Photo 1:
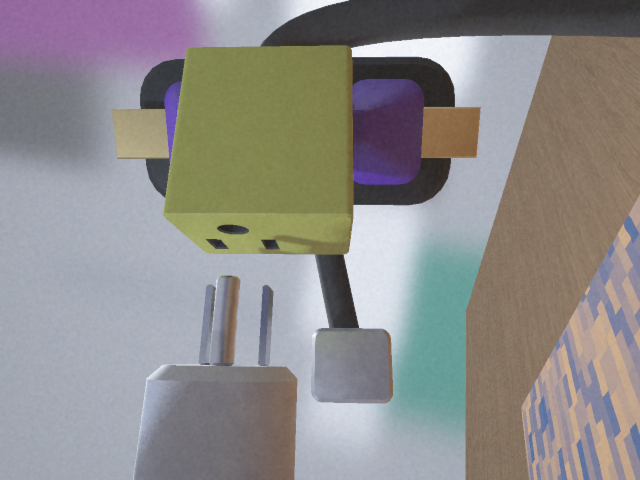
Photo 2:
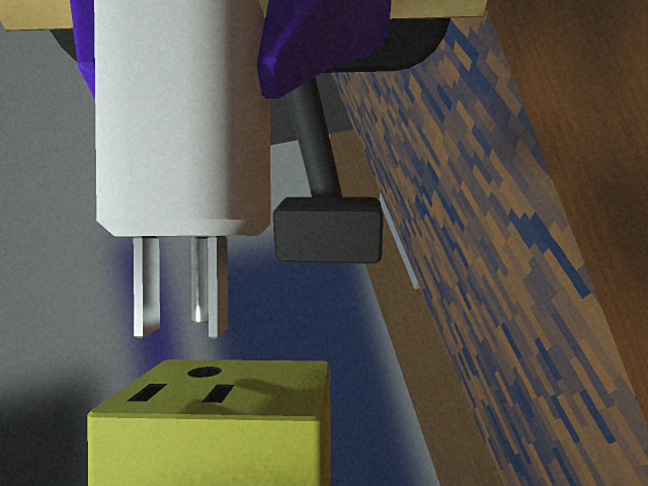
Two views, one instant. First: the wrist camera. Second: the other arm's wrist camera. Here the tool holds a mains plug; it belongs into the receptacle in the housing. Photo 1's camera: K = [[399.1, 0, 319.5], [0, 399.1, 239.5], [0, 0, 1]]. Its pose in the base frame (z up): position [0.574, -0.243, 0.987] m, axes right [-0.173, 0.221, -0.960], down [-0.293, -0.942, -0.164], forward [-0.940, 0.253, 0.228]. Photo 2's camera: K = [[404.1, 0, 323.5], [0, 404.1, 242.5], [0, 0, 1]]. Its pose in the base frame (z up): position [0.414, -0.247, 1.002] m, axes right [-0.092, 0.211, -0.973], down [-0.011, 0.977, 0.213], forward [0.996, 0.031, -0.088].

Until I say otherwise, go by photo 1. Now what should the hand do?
It's lined up and straight, so push it straight in.
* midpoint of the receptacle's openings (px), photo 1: (239, 238)
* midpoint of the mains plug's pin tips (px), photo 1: (235, 282)
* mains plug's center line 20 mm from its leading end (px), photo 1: (228, 379)
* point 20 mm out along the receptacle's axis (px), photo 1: (232, 328)
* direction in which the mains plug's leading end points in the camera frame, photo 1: [0.02, -0.96, 0.29]
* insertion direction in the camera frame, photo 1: [0.02, -0.96, 0.29]
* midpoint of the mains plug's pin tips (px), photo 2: (193, 327)
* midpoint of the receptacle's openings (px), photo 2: (194, 382)
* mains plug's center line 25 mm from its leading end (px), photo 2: (192, 194)
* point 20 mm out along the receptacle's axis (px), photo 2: (193, 276)
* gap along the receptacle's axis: 10.3 mm
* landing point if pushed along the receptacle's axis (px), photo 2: (194, 382)
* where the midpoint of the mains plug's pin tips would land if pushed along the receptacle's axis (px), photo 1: (239, 238)
